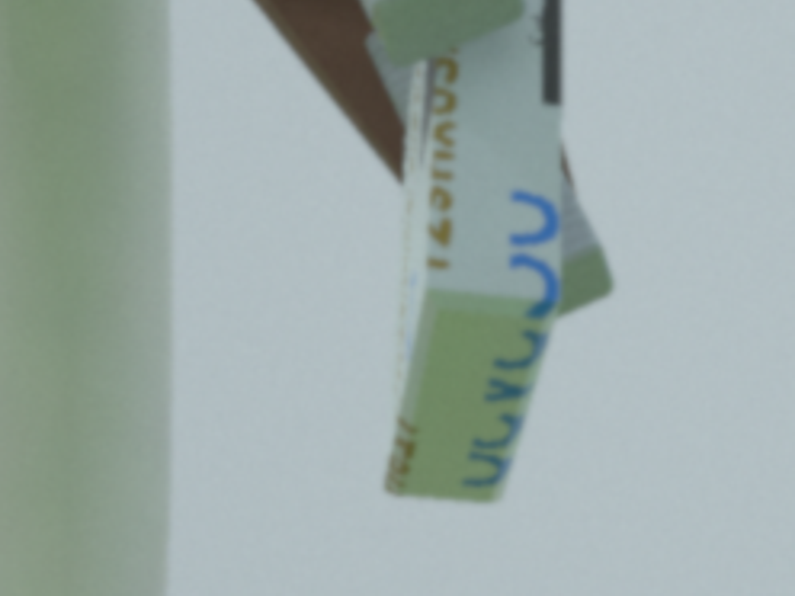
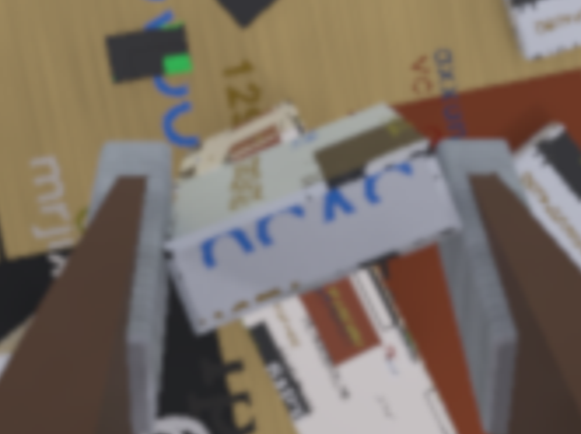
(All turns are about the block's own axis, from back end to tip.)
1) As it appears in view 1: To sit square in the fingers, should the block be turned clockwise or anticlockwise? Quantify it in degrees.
Anticlockwise, 21°

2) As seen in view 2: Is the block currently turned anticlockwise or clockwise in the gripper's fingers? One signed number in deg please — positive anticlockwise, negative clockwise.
21

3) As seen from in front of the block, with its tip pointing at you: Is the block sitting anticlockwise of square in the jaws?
No

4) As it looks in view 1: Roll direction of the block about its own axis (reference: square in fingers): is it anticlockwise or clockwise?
Clockwise
